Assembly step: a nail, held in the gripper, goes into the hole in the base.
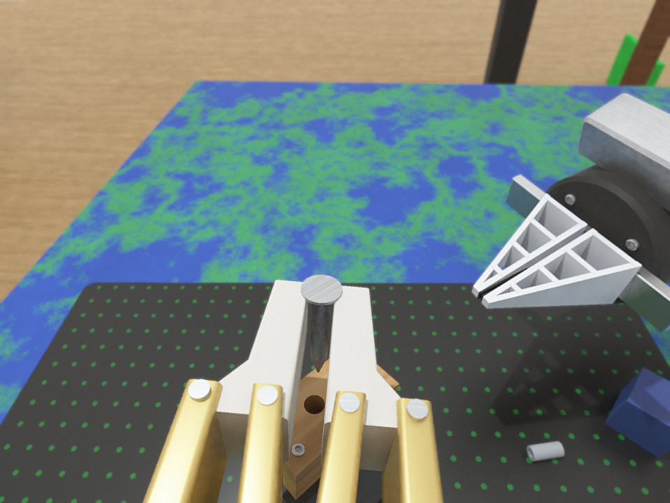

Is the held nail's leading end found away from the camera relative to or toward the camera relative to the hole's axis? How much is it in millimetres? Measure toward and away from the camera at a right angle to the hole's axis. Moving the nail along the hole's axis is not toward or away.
6.2 mm away

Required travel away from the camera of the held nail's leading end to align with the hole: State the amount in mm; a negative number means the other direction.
-6.2

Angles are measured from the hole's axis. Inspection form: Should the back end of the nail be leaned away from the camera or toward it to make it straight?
The back end should be leaned 2° toward the camera.

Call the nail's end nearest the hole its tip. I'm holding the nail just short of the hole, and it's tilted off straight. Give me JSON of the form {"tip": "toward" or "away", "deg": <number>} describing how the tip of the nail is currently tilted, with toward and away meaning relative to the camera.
{"tip": "toward", "deg": 2}

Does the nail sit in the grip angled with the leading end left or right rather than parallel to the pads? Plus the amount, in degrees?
1° right
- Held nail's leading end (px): (318, 371)
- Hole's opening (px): (314, 404)
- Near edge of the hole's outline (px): (313, 414)
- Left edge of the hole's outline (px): (303, 403)
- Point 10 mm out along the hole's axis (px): (315, 388)
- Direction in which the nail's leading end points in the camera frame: [-0.05, 0.80, 0.60]
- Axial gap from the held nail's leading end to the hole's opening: 10.4 mm
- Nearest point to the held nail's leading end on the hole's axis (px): (315, 387)
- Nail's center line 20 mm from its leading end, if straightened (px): (320, 334)
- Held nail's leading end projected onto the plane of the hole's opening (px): (317, 388)
